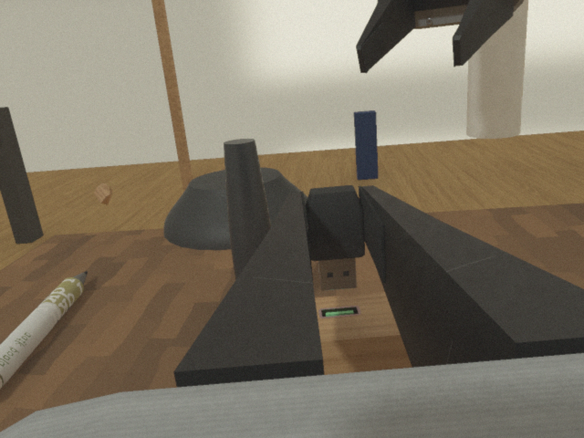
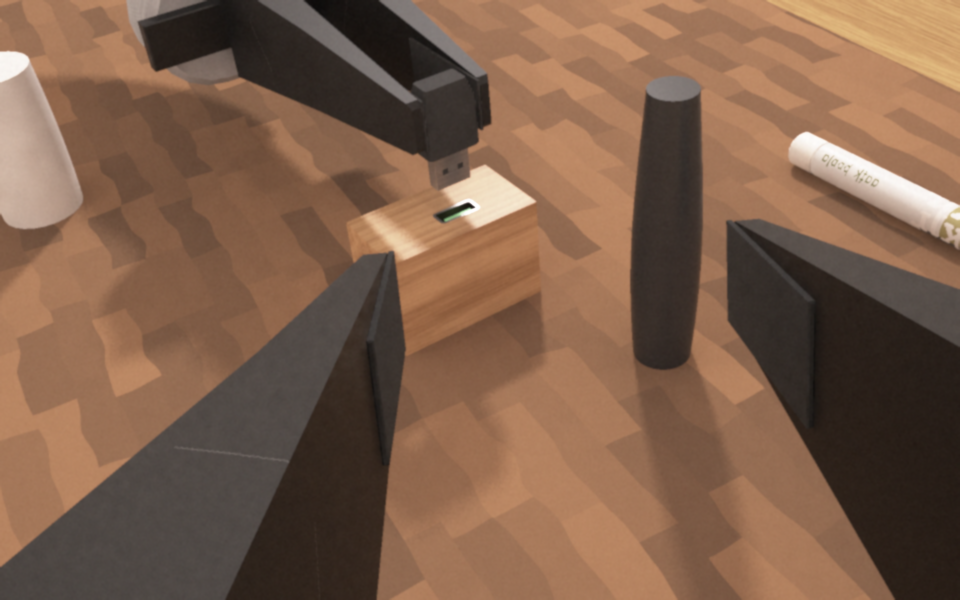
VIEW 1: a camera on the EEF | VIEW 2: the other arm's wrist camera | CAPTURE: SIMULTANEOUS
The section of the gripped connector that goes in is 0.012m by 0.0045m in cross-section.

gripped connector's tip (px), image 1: [338, 286]
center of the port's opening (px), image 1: [339, 311]
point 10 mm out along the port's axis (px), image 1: [337, 285]
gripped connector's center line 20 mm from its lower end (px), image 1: [334, 231]
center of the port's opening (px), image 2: [456, 211]
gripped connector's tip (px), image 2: [450, 181]
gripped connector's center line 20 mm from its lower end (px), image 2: [444, 123]
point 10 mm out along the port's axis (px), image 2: [453, 184]
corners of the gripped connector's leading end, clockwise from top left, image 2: [430, 185], [463, 171], [471, 177], [437, 191]
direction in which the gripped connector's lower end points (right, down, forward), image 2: [0.08, 0.78, 0.62]
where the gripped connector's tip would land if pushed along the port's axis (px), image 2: [453, 209]
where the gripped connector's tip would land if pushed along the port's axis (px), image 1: [340, 313]

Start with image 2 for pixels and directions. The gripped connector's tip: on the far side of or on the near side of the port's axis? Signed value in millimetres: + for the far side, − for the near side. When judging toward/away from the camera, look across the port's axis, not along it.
1

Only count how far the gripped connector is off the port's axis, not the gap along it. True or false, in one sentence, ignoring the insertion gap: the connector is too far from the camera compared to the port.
True, it is too far from the camera.

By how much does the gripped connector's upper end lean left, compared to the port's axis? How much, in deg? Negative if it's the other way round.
0

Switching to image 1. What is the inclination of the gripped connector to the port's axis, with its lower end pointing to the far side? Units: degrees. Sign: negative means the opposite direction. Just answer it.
0
